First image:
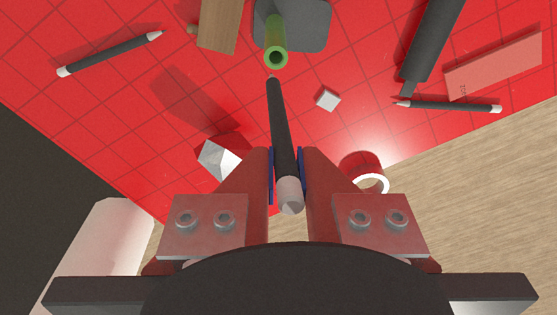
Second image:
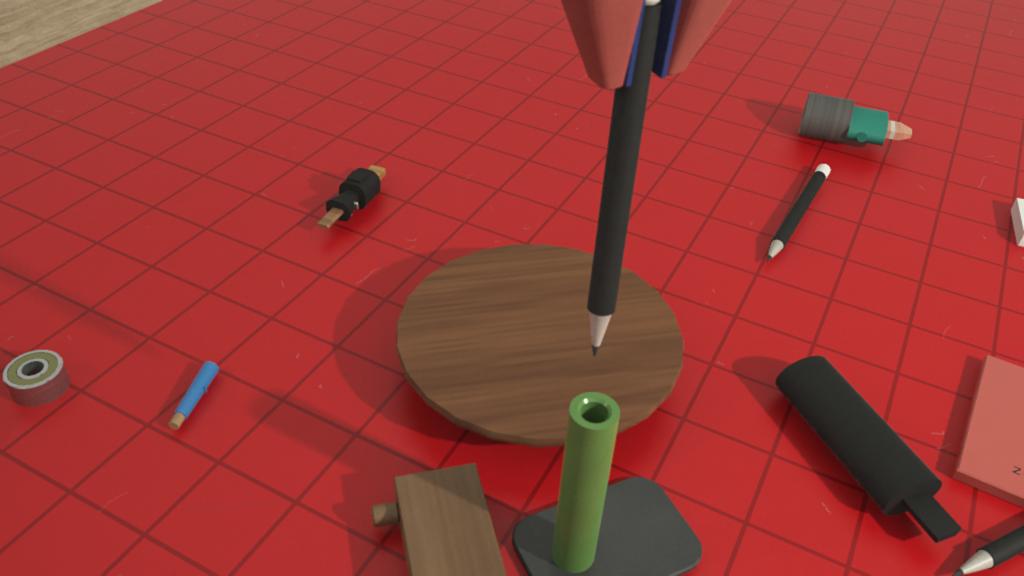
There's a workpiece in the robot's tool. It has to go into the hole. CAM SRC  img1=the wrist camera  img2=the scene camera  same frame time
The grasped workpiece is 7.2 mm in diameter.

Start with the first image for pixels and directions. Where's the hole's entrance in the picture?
(275, 57)
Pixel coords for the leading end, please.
(271, 73)
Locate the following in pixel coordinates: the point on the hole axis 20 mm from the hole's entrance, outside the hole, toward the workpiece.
(276, 71)
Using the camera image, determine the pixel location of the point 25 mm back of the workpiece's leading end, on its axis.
(274, 91)
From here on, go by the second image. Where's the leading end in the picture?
(594, 355)
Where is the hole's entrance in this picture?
(594, 410)
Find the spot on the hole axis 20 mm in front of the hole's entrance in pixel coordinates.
(602, 359)
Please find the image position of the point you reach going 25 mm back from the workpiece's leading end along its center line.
(605, 276)
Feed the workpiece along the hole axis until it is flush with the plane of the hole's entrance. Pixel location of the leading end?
(586, 413)
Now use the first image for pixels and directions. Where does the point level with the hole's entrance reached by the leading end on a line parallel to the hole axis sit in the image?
(271, 57)
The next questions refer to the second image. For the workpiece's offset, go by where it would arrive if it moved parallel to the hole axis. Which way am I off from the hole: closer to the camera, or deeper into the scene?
Closer to the camera.
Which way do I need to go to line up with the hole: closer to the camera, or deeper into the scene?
Deeper into the scene.
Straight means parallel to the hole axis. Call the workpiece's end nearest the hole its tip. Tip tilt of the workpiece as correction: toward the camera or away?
As correction, the tip should be tilted 4.9° away from the camera.
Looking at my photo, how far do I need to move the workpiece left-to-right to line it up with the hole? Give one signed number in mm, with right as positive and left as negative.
+2 mm
